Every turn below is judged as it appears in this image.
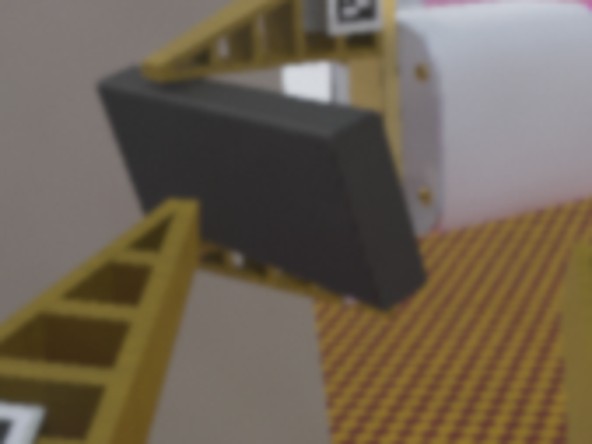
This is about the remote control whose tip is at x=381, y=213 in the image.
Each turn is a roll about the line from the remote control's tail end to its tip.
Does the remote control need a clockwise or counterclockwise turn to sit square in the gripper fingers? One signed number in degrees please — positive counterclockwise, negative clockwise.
-16

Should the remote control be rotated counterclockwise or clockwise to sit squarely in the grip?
clockwise
